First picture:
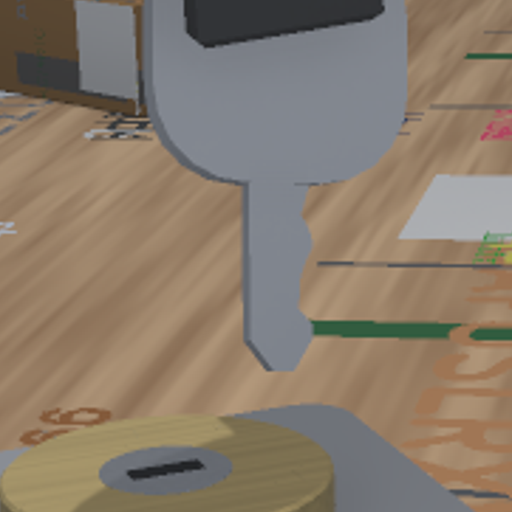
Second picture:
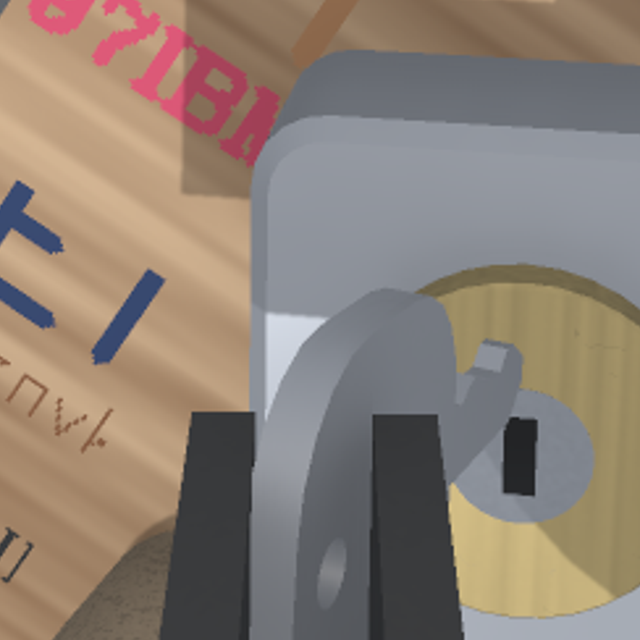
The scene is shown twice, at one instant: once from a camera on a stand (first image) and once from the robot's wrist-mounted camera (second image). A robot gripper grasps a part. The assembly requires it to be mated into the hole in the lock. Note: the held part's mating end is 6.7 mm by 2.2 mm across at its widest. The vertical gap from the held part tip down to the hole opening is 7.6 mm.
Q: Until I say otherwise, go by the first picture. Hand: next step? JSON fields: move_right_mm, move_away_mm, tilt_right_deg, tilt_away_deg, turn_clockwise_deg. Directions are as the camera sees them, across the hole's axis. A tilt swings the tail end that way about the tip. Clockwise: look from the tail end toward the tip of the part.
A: {"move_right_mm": -11.4, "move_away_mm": -4.9, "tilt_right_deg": -2, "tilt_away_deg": -18, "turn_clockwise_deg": 0}
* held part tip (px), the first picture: (280, 371)
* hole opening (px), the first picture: (165, 469)
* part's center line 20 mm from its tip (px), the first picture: (278, 164)
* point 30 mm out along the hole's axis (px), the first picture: (146, 161)
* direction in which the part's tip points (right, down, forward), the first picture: [0.01, 1.00, -0.03]
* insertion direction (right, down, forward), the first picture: [0.05, 0.96, 0.29]
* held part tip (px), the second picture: (509, 365)
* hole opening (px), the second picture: (519, 456)
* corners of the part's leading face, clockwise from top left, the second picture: (496, 350), (523, 355), (521, 380), (494, 374)
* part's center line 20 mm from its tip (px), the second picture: (420, 452)
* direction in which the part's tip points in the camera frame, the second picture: [0.42, -0.03, 0.91]
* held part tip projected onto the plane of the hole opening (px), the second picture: (510, 322)
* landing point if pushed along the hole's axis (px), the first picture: (283, 445)
